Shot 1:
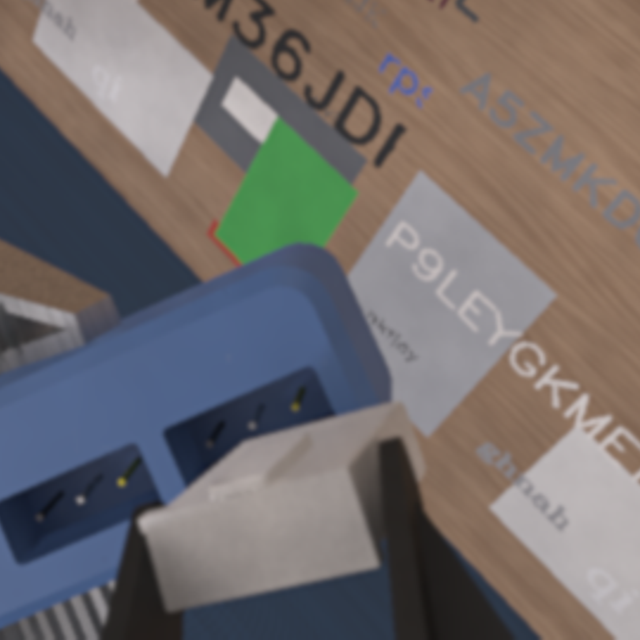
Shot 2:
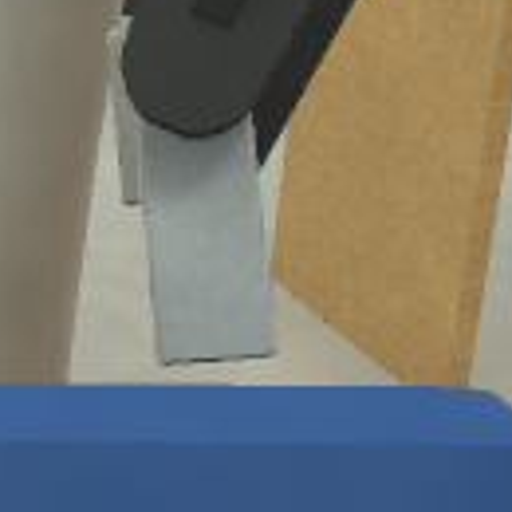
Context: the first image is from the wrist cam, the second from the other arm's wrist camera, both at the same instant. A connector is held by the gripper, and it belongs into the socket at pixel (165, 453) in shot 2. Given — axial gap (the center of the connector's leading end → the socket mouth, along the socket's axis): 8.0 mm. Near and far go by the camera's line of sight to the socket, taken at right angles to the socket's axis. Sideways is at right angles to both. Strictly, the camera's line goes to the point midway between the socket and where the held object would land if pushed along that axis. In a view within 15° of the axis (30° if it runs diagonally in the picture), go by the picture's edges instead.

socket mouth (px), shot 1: (250, 429)
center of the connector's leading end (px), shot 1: (331, 456)
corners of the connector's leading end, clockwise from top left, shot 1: (240, 441), (403, 398), (428, 473), (263, 512)
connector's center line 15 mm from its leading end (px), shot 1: (287, 505)
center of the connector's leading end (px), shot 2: (212, 347)
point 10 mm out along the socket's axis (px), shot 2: (161, 301)
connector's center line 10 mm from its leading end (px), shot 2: (198, 213)
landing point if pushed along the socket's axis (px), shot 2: (216, 460)
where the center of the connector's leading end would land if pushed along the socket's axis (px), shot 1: (337, 434)
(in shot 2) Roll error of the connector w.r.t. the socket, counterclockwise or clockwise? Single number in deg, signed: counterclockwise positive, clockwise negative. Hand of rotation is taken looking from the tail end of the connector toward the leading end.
-5
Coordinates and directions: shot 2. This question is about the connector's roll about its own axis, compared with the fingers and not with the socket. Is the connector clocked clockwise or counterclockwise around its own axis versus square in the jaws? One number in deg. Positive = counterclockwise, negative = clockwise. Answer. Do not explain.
+2
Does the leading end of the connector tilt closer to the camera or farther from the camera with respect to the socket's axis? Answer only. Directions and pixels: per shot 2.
farther
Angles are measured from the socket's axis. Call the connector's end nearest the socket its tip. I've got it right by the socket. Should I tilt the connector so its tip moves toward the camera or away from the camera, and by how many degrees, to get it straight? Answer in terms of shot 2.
Tip toward the camera, 12°
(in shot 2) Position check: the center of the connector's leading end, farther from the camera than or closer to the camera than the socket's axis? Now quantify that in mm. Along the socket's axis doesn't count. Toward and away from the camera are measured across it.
10 mm farther
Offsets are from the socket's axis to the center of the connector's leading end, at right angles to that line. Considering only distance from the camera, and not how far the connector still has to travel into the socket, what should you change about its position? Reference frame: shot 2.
Move it closer to the camera
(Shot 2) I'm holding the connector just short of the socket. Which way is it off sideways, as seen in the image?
Right.
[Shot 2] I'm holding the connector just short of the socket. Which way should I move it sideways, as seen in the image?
Left.
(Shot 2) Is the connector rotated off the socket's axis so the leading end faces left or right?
right
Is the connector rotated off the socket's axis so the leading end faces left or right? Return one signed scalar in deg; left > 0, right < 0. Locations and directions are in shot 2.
-4
